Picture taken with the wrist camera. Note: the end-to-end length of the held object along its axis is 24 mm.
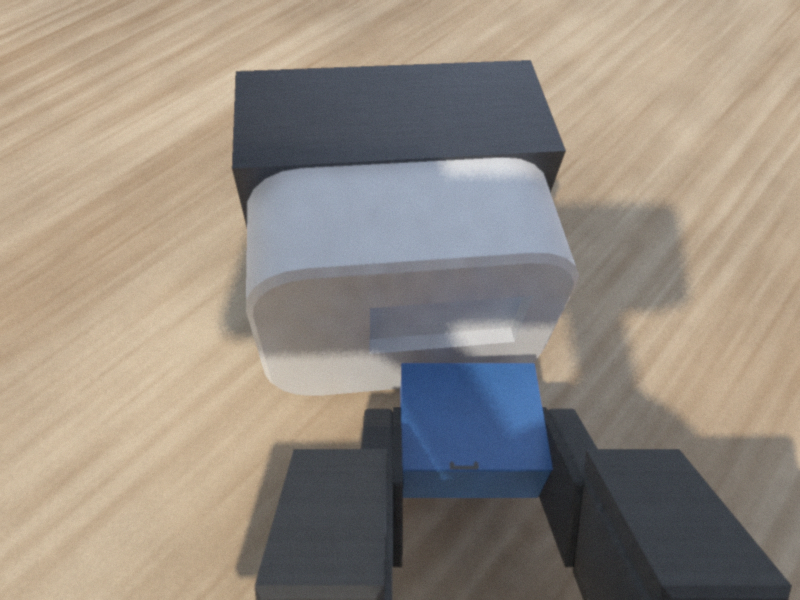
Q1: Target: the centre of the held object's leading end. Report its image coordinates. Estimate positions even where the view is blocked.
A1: (464, 379)
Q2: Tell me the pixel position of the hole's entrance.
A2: (447, 326)
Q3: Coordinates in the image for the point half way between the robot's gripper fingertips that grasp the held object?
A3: (467, 443)
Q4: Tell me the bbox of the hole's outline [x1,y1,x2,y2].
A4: [369, 295, 533, 354]
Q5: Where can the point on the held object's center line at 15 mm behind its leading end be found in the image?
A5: (469, 441)
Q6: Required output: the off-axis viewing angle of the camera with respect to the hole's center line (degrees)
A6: 60
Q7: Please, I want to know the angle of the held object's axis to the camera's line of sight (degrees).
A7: 59
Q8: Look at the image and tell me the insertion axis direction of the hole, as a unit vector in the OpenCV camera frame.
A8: [-0.12, -0.83, 0.54]
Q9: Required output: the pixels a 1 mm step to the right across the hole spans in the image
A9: 4.8
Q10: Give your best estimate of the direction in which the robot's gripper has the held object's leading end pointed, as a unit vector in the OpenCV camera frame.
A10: [0.00, -0.79, 0.62]
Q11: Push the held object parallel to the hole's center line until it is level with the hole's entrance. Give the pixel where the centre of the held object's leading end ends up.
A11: (459, 354)
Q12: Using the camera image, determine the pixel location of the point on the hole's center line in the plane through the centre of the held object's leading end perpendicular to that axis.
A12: (452, 352)
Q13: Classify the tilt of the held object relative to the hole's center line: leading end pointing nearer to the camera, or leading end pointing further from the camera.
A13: further
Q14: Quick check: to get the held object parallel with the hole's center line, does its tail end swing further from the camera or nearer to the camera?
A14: further
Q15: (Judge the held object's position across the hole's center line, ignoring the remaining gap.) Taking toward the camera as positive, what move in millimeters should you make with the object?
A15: 14 mm
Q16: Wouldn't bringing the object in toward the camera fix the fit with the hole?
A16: Yes
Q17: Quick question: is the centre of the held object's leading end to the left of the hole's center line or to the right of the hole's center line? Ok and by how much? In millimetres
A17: 1 mm right
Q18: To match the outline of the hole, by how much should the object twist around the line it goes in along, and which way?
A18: Clockwise, 2°.
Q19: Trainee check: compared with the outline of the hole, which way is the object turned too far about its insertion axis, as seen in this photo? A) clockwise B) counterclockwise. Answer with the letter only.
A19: B
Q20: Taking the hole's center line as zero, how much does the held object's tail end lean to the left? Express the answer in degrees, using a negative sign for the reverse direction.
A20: 6
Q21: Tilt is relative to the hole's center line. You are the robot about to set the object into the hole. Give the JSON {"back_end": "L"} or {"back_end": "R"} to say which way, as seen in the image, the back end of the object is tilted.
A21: {"back_end": "L"}
